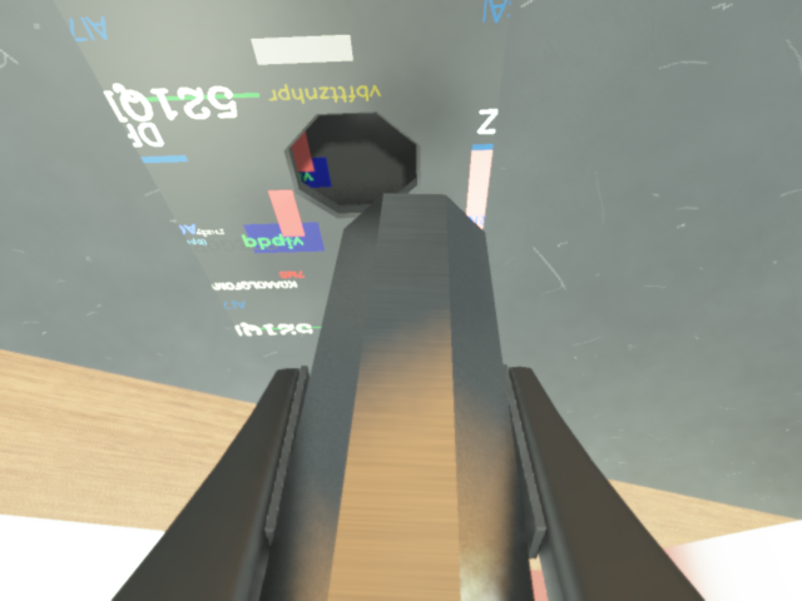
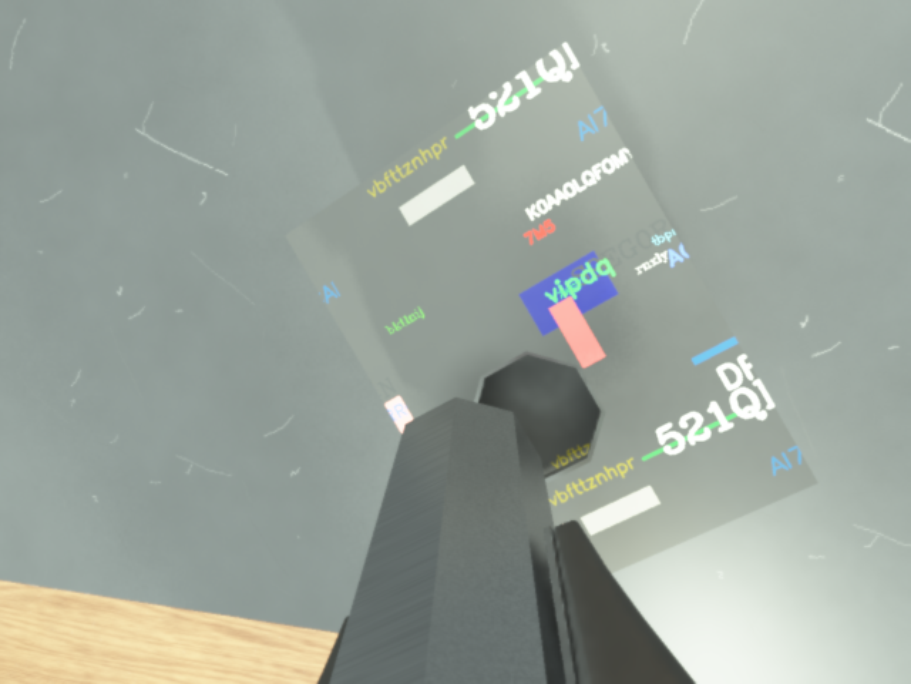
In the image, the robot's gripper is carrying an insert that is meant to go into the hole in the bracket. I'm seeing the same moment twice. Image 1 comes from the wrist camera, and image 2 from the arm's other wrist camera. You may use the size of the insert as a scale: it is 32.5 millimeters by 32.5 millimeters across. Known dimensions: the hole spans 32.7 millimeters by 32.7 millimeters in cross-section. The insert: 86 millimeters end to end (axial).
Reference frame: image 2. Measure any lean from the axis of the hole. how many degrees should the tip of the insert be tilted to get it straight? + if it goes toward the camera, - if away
-6°
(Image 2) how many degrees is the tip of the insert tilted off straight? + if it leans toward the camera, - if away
+6°
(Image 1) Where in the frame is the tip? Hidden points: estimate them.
x=413, y=252
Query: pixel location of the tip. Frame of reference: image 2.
x=465, y=464
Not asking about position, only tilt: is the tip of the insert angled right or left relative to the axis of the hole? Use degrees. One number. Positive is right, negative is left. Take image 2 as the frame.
-11
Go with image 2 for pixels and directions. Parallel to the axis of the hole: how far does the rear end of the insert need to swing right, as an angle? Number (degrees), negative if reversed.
-11
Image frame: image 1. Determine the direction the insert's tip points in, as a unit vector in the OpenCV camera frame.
[0.05, -0.67, 0.74]
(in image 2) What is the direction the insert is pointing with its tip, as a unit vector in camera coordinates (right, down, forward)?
[0.04, -0.30, 0.95]
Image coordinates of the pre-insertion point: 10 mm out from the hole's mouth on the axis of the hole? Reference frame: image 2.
x=532, y=429
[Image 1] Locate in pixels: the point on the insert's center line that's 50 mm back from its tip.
x=405, y=431
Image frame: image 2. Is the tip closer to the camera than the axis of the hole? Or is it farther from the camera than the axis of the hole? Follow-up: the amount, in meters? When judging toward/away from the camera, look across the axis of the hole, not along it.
Farther, 0.0092 m
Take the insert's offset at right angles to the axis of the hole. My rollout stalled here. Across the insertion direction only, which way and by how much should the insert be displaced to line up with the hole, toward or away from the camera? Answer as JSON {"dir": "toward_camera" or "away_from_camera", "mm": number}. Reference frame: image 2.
{"dir": "toward_camera", "mm": 9.2}
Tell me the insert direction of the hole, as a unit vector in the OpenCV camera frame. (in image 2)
[0.19, -0.14, 0.97]
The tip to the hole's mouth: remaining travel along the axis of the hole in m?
0.0260 m
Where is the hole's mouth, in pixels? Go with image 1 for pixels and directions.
x=355, y=170
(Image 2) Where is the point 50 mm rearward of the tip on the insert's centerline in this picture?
x=457, y=627
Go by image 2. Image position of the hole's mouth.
x=535, y=418
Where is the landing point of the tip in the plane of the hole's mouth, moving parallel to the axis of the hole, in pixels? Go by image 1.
x=411, y=178
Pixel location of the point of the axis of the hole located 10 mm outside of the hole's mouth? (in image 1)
x=353, y=196
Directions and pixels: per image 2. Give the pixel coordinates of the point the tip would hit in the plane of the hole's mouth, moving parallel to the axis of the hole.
x=481, y=432
